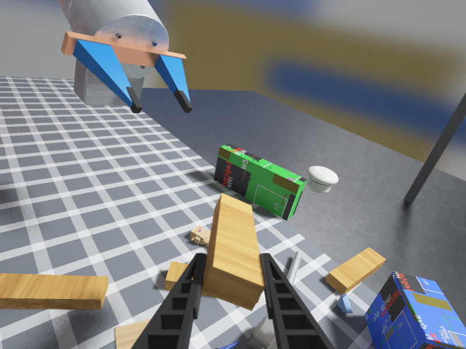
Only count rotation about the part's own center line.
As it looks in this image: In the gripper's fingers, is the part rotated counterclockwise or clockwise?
Clockwise
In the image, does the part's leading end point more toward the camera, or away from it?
Away
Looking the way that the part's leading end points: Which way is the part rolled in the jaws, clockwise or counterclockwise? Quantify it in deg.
24° clockwise
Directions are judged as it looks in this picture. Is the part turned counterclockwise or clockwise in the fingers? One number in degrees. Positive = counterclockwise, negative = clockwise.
-24
